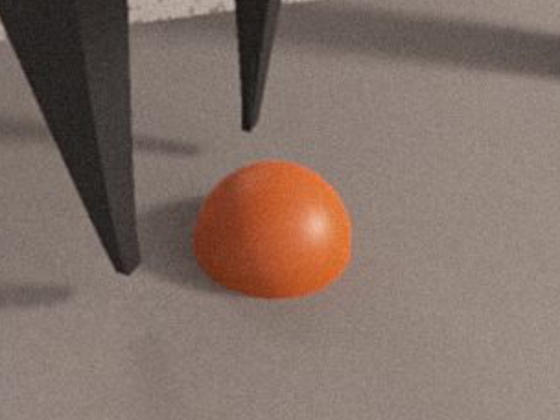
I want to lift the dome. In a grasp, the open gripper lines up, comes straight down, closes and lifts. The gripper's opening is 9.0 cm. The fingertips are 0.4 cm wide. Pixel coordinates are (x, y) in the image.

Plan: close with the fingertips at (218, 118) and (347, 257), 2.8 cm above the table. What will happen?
It slips out as the fingers close.
